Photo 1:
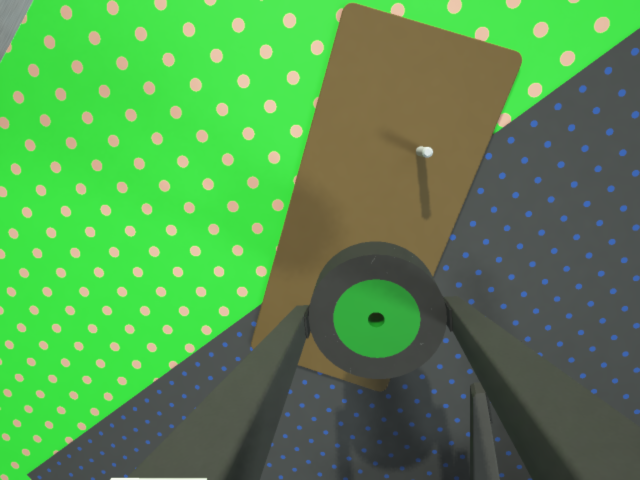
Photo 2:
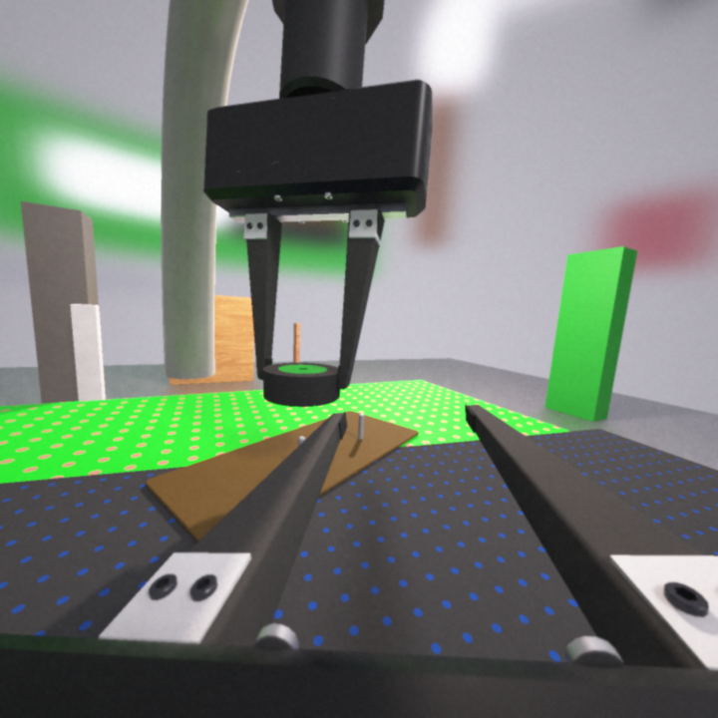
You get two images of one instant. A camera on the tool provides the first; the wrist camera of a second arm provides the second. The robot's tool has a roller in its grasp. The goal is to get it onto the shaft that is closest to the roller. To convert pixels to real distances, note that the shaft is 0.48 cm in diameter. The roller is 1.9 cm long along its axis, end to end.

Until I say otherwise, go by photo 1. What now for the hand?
Move the roller 2.6 mm to the right and 5.2 mm further from the camera. Then guide it straight on.
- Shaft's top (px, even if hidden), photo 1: (378, 285)
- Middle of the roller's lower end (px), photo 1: (374, 299)
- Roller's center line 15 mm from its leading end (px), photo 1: (375, 314)
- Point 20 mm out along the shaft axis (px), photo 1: (380, 301)
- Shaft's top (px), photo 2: (301, 437)
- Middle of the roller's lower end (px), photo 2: (302, 395)
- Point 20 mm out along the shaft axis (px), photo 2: (302, 409)
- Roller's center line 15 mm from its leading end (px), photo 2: (303, 375)
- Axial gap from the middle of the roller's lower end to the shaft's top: 28.4 mm
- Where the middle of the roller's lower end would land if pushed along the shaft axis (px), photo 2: (301, 434)
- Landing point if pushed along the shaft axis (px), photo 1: (372, 276)
